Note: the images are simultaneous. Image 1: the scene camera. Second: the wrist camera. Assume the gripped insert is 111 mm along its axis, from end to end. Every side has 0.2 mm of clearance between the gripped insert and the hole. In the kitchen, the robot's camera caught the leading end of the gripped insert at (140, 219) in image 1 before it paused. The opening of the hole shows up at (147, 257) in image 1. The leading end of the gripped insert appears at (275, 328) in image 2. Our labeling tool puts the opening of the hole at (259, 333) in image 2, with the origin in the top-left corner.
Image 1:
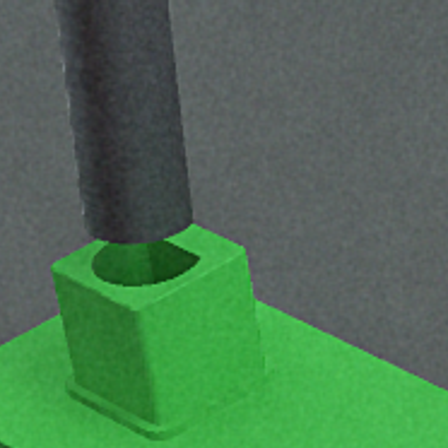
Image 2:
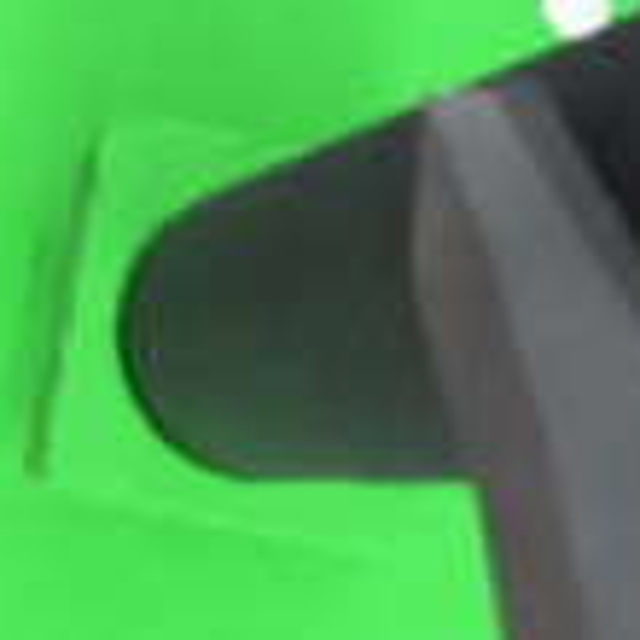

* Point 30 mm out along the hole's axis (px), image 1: (118, 112)
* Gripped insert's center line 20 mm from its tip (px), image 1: (127, 118)
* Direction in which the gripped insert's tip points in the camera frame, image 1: [0.07, 0.84, 0.55]
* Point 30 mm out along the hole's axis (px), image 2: (325, 311)
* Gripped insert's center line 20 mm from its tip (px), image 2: (348, 314)
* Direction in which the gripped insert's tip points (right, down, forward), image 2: [-0.10, 0.23, 0.97]
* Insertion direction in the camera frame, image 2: [-0.01, 0.23, 0.97]
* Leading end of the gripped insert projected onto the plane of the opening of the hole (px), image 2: (260, 333)
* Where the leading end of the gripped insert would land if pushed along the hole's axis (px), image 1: (147, 257)
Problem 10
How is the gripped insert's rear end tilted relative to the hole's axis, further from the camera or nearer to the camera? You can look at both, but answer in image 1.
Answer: Further
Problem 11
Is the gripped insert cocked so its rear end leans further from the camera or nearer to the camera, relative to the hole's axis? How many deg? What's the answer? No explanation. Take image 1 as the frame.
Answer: 4° further
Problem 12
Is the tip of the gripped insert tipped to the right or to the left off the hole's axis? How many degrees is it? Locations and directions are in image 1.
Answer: 4° left
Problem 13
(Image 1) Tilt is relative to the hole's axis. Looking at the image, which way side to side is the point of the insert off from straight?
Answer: Left
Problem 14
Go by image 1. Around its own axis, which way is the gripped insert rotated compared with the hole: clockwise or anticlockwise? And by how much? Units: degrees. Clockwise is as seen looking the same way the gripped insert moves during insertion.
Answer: 1° clockwise
